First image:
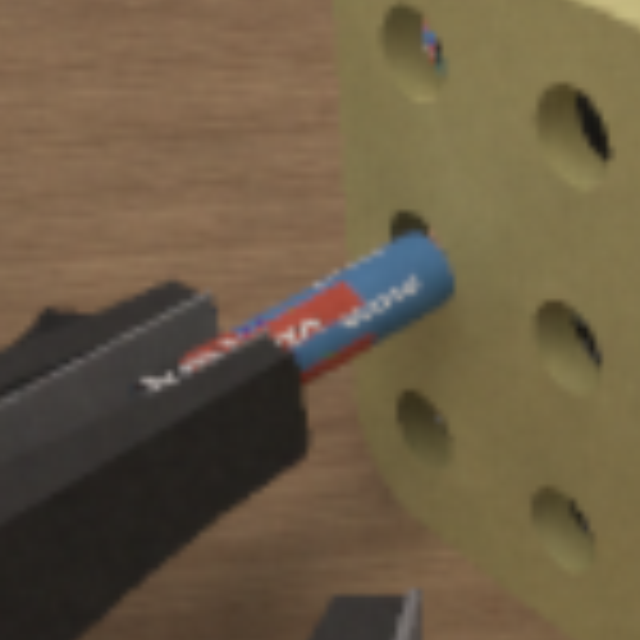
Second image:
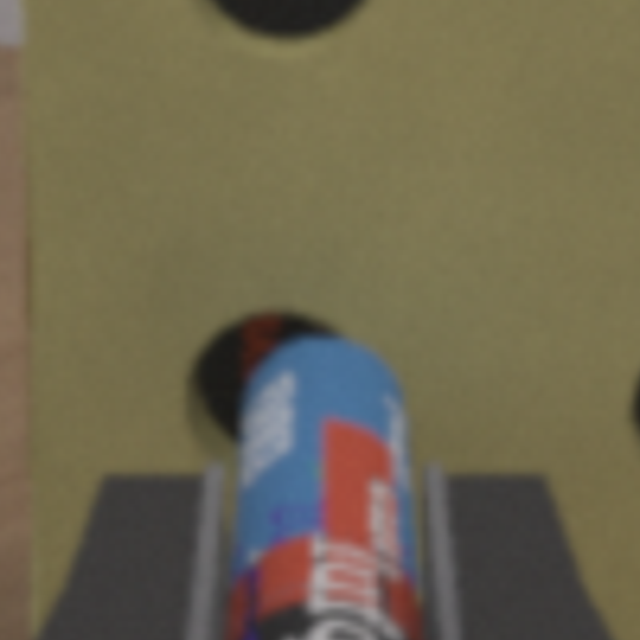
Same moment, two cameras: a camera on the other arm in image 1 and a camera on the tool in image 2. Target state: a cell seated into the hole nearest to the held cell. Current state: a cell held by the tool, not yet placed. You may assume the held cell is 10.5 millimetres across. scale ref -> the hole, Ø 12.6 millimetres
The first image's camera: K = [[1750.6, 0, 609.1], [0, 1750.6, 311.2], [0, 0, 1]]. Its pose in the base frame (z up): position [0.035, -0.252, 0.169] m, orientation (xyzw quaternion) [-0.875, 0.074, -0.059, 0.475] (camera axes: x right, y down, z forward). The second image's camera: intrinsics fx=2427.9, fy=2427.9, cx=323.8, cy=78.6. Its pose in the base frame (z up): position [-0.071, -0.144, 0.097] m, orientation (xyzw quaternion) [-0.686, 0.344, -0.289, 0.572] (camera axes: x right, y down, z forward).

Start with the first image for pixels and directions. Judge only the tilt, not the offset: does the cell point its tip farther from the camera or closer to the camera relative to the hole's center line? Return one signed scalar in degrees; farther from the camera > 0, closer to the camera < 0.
+0.3
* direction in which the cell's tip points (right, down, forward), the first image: [0.68, -0.44, 0.59]
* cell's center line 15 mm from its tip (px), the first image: (342, 317)
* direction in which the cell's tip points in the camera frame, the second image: [0.00, -0.25, 0.97]
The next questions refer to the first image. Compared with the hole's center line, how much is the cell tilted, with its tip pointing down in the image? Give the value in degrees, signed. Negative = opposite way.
-5.2
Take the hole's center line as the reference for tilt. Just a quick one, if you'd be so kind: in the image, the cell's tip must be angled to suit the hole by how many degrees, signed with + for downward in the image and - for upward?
+5.2°
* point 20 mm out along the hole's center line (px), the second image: (252, 509)
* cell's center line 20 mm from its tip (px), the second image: (324, 542)
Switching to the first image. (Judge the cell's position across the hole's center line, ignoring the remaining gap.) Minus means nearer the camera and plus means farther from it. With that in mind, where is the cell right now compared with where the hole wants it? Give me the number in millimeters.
-2.2 mm
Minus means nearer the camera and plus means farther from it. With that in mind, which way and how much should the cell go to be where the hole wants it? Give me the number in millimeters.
+2.2 mm
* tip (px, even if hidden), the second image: (324, 411)
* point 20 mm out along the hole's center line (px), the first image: (294, 308)
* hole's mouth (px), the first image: (418, 255)
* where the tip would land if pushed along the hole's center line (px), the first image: (432, 266)
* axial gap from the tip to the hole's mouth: 0.6 mm
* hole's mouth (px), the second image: (279, 402)
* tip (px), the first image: (429, 267)
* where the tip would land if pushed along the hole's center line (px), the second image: (324, 408)
